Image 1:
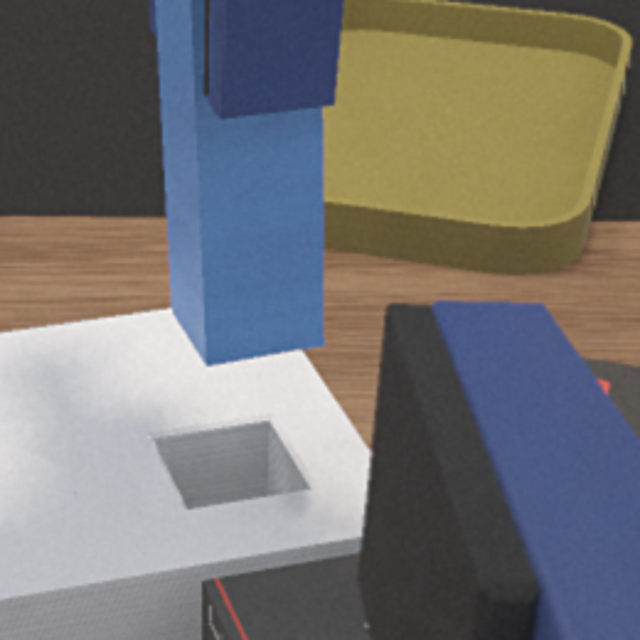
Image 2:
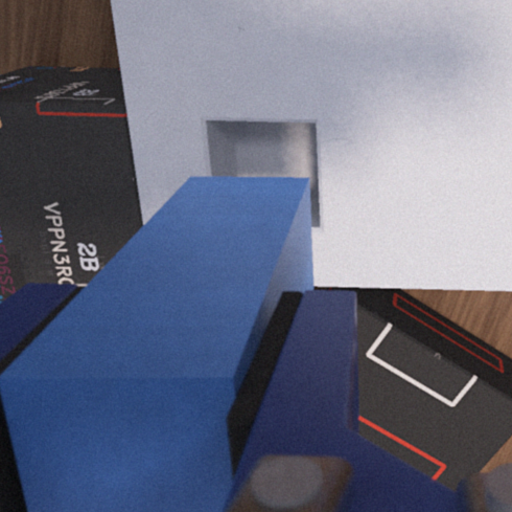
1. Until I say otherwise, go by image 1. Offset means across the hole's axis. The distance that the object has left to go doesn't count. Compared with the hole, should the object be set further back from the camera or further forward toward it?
Further forward
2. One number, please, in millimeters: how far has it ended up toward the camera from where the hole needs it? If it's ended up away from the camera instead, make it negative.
-3.7 mm
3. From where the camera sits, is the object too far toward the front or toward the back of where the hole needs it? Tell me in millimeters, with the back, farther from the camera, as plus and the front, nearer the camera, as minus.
+3.7 mm
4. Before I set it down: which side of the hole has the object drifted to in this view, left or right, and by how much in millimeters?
Right, 1.9 millimeters
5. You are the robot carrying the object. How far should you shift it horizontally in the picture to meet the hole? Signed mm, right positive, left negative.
-1.9 mm
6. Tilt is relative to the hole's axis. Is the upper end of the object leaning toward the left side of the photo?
Yes
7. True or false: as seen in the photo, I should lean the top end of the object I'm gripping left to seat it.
False
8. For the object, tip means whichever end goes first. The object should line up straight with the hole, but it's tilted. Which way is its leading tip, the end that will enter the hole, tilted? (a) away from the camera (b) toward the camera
b
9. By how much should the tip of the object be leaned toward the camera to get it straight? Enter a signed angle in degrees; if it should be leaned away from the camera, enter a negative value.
-3°
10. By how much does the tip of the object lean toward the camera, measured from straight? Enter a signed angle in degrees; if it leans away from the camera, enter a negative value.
3°
